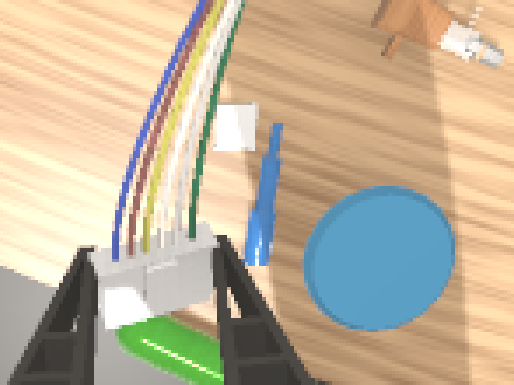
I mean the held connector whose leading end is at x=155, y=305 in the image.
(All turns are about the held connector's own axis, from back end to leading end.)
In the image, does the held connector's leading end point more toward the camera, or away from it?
away
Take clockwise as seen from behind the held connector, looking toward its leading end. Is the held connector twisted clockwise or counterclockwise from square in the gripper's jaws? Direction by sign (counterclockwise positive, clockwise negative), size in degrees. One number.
16
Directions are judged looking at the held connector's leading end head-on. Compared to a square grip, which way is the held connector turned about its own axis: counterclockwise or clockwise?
clockwise
